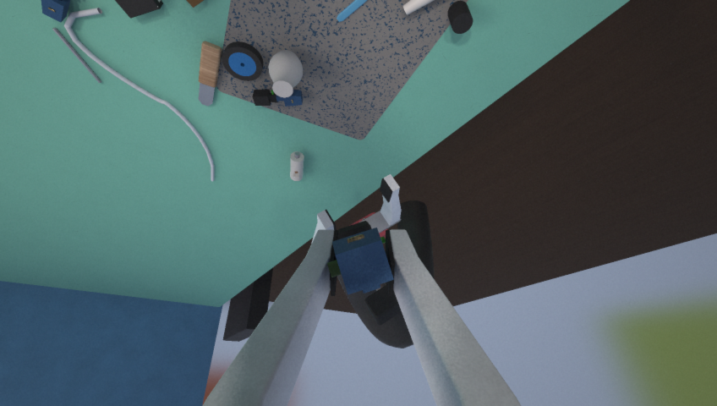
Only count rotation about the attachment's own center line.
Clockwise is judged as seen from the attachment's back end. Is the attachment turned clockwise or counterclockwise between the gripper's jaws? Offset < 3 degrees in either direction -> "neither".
Counterclockwise
